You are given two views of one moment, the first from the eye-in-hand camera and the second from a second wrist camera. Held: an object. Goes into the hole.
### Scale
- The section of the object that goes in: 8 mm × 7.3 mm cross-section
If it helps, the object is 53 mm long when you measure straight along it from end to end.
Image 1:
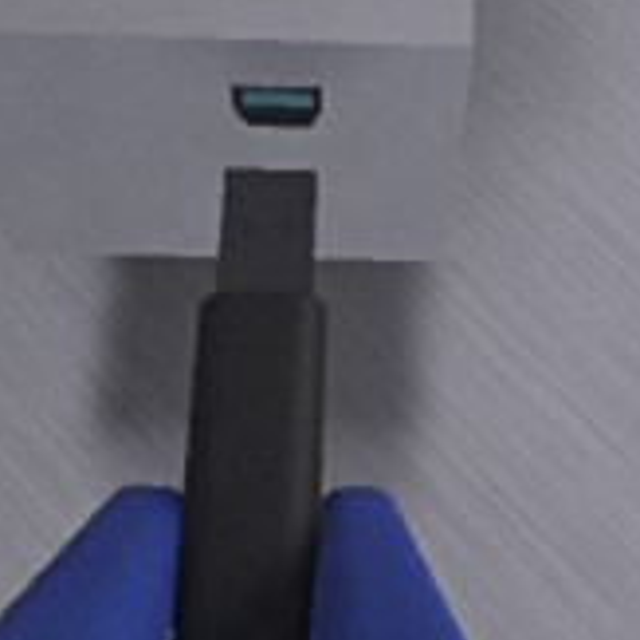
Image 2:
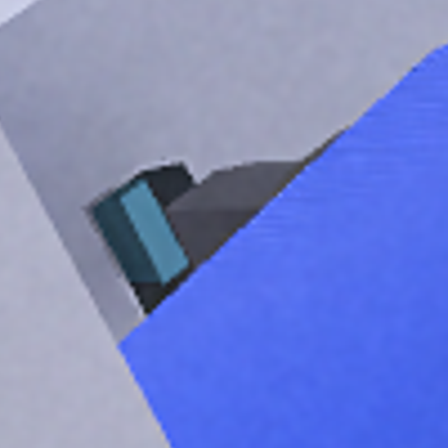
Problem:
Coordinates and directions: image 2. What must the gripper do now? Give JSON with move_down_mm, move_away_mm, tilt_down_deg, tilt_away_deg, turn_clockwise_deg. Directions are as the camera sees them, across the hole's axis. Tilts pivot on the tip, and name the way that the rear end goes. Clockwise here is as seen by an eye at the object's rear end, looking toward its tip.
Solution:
{"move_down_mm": 0.0, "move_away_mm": 0.0, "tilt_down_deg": 0, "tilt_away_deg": 0, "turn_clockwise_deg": 0}
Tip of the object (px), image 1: [272, 186]
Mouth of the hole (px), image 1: [277, 106]
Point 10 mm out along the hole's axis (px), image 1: [271, 204]
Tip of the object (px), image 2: [232, 231]
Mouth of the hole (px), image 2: [161, 231]
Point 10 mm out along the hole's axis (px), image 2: [248, 231]
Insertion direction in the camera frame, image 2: [-0.64, 0.15, 0.75]
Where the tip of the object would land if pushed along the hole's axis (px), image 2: [161, 231]
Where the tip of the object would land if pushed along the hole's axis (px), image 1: [277, 106]
